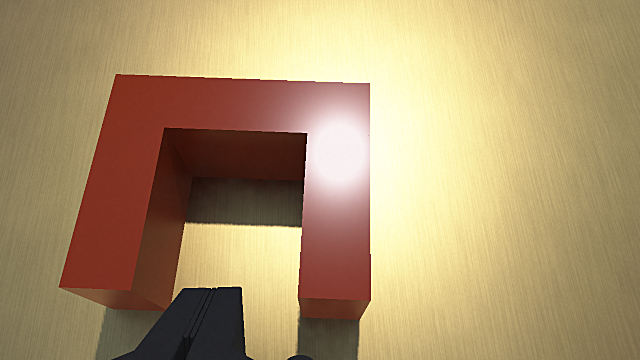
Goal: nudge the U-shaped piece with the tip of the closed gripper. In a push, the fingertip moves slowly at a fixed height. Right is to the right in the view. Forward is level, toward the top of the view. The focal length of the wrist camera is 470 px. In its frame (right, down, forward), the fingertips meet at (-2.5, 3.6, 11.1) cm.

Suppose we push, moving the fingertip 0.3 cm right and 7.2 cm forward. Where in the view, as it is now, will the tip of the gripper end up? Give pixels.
(247, 81)

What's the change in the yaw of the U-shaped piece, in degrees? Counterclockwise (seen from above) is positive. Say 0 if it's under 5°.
0

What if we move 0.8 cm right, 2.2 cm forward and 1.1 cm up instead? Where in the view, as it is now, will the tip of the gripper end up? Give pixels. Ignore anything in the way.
(249, 229)
